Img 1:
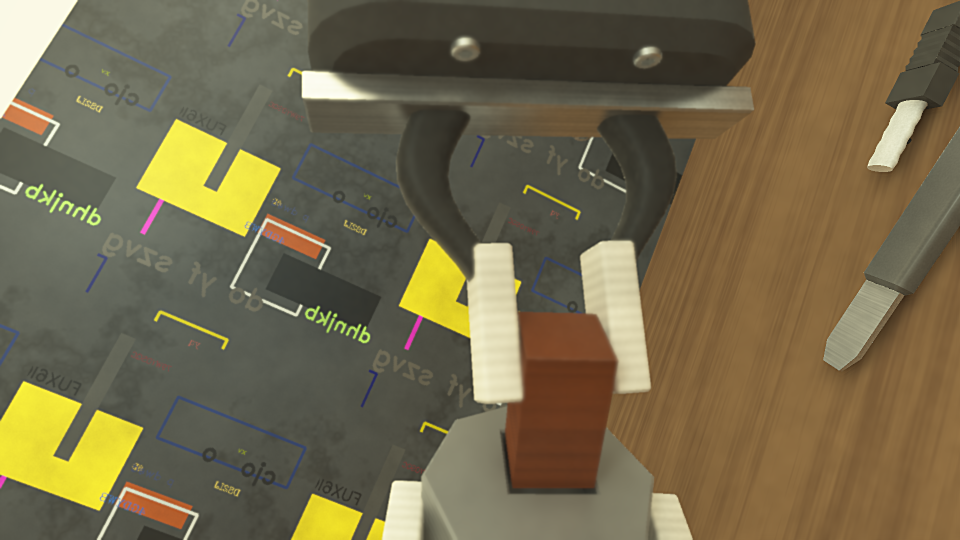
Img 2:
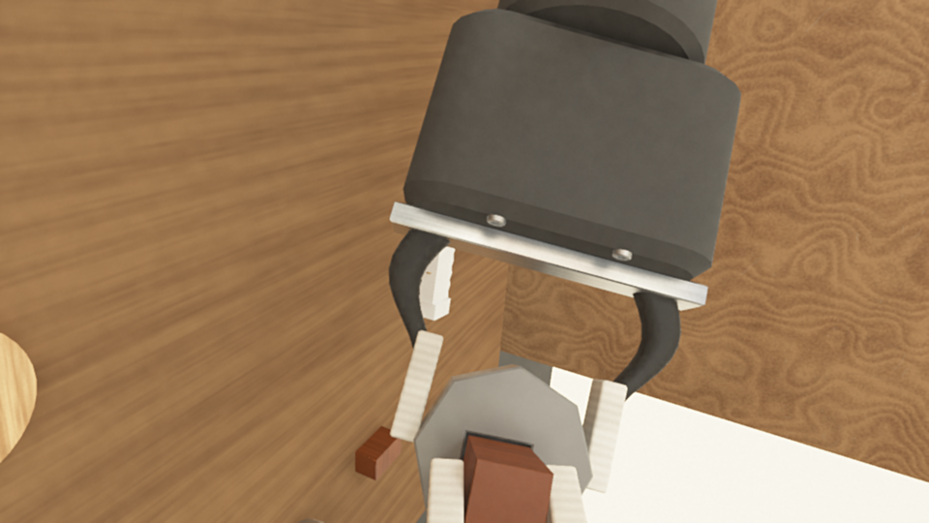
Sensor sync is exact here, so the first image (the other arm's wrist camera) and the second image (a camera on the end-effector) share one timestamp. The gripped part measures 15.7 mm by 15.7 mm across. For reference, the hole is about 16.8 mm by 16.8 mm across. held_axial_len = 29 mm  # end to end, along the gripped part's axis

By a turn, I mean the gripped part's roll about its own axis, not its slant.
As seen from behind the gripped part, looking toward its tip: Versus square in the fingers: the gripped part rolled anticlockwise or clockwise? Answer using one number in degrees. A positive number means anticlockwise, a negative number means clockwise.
-8
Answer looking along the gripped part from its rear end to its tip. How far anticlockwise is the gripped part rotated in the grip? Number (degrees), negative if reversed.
-8
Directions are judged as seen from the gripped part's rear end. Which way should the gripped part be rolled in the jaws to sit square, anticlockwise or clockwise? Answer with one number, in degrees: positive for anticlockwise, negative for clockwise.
+8
